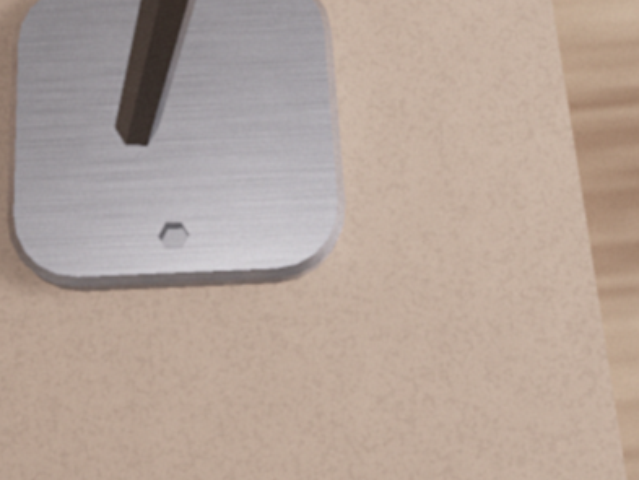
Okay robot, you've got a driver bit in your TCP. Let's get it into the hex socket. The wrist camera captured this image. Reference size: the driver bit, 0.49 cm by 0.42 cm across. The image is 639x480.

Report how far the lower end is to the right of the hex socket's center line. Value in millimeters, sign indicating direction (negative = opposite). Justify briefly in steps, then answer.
Lower end at (136, 129), hex socket at (173, 235)
Gap along the axis ≈ 61.4 mm
Pushed straight in, it lands at (173, 235)
Its miss has a component of 0.1 px right
Scale that way ≈ 6.07 px/mm
Offset = 0.1 / 6.07 = 0.0 mm
=> 0.0

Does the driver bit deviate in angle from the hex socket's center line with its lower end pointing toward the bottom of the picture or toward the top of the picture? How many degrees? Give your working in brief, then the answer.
Lower end at (136, 129)
20 mm back along its center line: (157, 44)
If it were straight, that would be at (114, 68)
The difference has a component of 25.9 px toward the top of the picture
At about 9.94 px/mm, that's 25.9 / 9.94 = 2.6 mm
Its top leans asin(2.6 / 20) = 7° that way, so its lower end points toward the bottom of the picture
=> down, 7°

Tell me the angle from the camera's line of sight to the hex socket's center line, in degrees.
12°

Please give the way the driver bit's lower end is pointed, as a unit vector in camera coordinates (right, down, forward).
[-0.16, 0.45, 0.88]
